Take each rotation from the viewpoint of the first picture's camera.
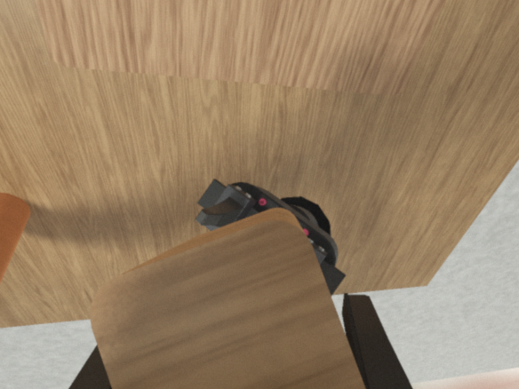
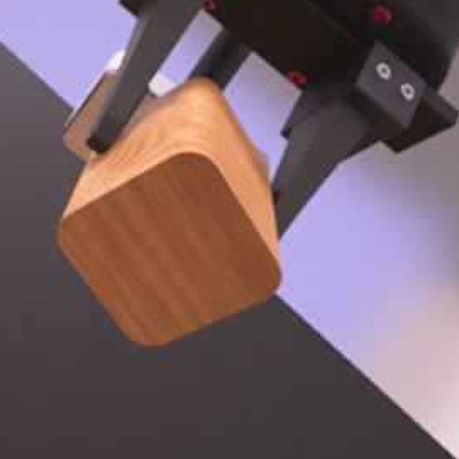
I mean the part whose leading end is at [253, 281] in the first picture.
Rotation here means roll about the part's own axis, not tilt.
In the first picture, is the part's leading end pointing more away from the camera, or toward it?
away

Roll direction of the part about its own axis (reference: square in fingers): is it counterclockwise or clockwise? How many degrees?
19° counterclockwise
